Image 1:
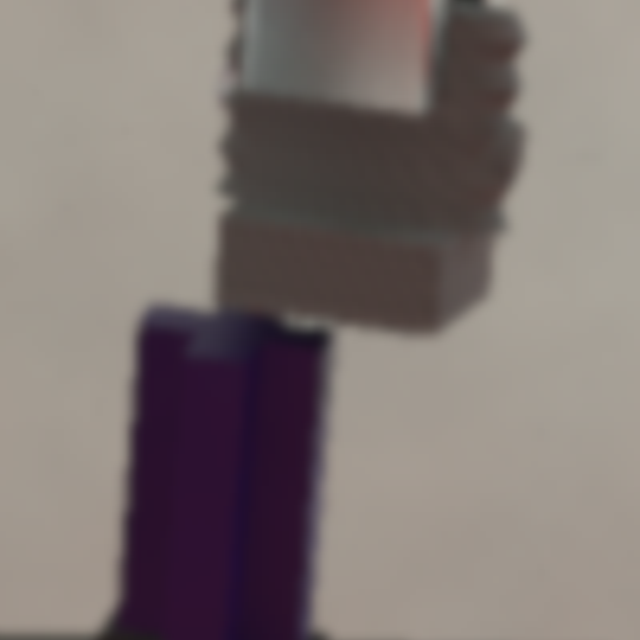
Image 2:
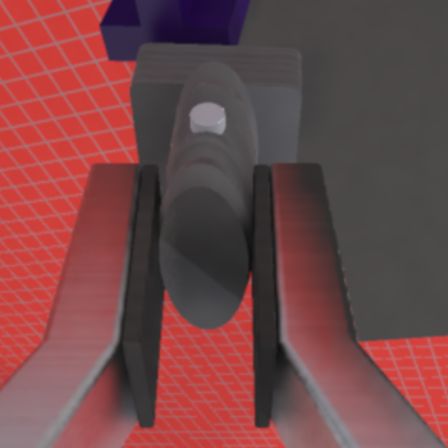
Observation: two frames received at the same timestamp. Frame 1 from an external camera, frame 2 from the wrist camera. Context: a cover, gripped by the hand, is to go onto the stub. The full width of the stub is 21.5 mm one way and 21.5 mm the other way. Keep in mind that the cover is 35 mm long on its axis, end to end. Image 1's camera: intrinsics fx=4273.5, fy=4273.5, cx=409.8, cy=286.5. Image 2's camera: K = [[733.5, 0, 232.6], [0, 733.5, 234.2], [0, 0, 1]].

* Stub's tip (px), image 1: (237, 326)
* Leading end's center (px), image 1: (353, 300)
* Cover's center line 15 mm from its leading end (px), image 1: (364, 170)
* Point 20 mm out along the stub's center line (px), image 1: (251, 156)
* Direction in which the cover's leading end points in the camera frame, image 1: [-0.09, 0.97, 0.22]
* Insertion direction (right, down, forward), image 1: [-0.09, 0.94, 0.34]
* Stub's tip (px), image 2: (166, 45)
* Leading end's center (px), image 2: (220, 109)
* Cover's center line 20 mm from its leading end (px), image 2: (211, 191)
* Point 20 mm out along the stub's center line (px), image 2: (134, 127)
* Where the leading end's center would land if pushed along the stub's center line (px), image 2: (222, 101)
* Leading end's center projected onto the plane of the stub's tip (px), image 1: (351, 317)
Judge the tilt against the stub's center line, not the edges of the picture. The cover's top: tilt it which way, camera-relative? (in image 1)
Toward the camera.
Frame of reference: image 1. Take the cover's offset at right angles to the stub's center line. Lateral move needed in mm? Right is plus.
-12.7 mm
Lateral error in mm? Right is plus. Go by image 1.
12.7 mm
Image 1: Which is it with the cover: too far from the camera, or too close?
Too far from the camera, 6.1 mm.
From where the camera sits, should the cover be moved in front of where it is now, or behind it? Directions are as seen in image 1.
in front
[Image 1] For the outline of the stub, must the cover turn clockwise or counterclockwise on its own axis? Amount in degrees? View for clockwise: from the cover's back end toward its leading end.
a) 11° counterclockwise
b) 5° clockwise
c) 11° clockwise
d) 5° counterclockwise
d
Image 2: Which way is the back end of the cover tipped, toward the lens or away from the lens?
Toward the lens
